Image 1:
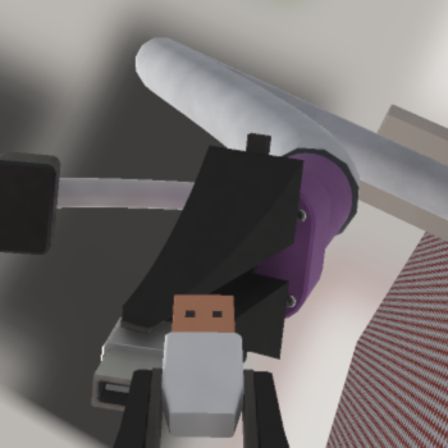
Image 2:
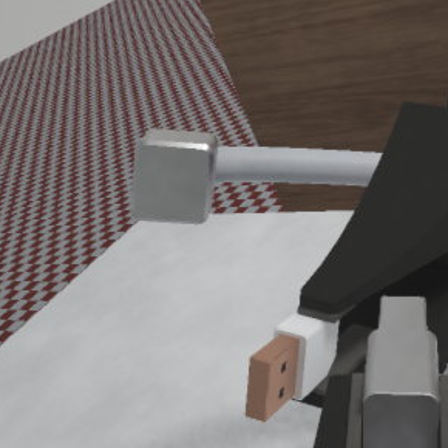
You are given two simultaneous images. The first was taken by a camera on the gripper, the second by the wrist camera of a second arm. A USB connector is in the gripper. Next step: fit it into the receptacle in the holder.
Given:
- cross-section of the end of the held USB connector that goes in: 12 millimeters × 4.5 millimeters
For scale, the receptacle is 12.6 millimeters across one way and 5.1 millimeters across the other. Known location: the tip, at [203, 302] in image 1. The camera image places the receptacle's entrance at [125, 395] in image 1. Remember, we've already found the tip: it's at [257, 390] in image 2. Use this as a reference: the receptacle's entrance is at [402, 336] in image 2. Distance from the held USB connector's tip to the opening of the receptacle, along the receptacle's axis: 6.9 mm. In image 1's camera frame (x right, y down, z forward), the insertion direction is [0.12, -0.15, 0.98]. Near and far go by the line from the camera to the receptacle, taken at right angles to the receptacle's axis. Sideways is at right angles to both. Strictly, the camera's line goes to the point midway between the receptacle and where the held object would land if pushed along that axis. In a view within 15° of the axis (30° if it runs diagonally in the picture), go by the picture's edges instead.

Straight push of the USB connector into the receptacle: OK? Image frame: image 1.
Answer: Not yet. Tilt the USB connector's back end 12.5° left and 17.3° toward the camera, pivoting on its tip. Turn it 3.5° clockwise, as seen from its back end. Shift the USB connector 8.4 mm left and 30.2 mm away from the camera. Then push it straight in.
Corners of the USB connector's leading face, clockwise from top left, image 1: [174, 293], [233, 294], [232, 311], [174, 310]
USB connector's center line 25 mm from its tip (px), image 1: [202, 403]
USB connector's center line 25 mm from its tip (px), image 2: [316, 339]
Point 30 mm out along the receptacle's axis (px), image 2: [404, 259]
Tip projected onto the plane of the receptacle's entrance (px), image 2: [250, 413]
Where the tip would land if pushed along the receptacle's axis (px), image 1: [207, 290]
